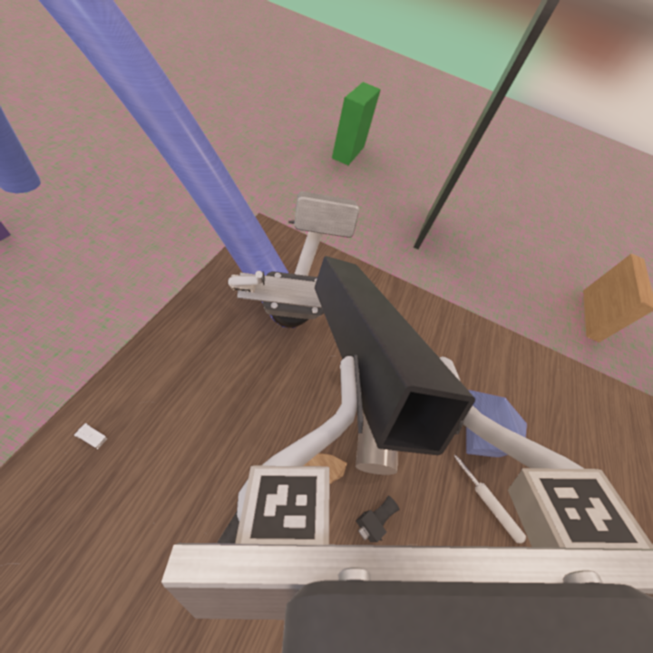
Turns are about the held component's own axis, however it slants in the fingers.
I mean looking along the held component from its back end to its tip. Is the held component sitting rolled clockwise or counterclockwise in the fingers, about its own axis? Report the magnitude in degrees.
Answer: 18 degrees clockwise
